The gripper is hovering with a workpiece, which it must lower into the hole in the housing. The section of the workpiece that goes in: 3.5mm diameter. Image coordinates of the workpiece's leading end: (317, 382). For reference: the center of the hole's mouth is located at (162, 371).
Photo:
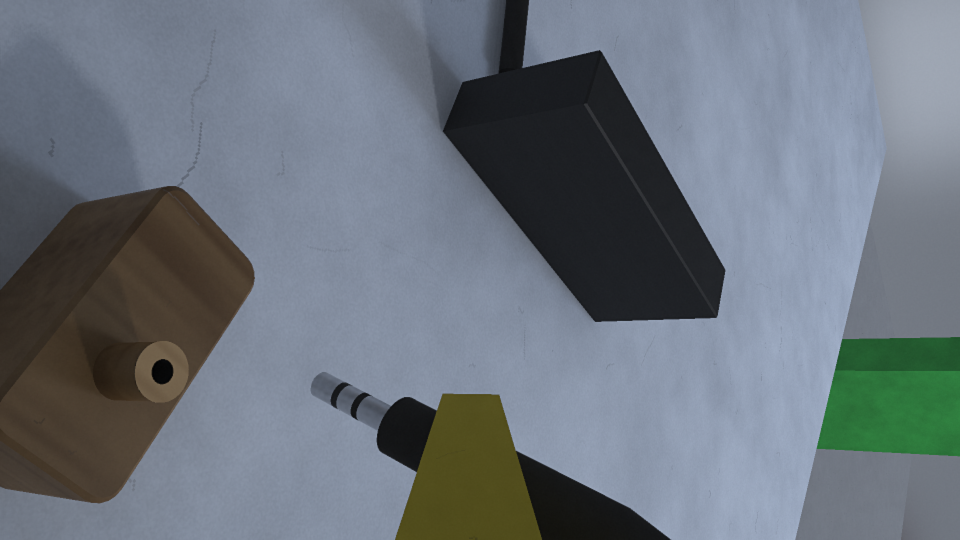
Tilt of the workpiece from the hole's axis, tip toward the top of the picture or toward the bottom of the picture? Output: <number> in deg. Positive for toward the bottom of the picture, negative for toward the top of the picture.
-21

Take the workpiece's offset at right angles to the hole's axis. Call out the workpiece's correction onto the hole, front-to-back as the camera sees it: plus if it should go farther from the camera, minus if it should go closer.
-2.4 mm

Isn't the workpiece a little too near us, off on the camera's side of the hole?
No

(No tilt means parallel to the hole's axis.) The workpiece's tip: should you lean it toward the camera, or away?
away

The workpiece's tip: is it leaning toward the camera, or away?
toward

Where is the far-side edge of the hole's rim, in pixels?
(173, 371)

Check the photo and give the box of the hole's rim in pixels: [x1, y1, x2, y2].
[151, 359, 173, 384]

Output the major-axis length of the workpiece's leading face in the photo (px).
19 px

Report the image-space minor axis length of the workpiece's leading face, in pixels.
11 px

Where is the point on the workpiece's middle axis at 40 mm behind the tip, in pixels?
(578, 521)

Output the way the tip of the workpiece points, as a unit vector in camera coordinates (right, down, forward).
[-0.80, -0.31, 0.51]

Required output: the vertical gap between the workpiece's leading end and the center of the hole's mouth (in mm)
30.3 mm

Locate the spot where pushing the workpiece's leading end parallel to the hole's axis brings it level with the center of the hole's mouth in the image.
(175, 380)

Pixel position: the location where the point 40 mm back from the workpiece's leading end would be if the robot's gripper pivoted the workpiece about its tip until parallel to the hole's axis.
(587, 387)

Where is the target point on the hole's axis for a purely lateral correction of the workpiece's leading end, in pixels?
(304, 372)

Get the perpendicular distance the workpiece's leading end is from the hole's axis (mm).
2.8 mm
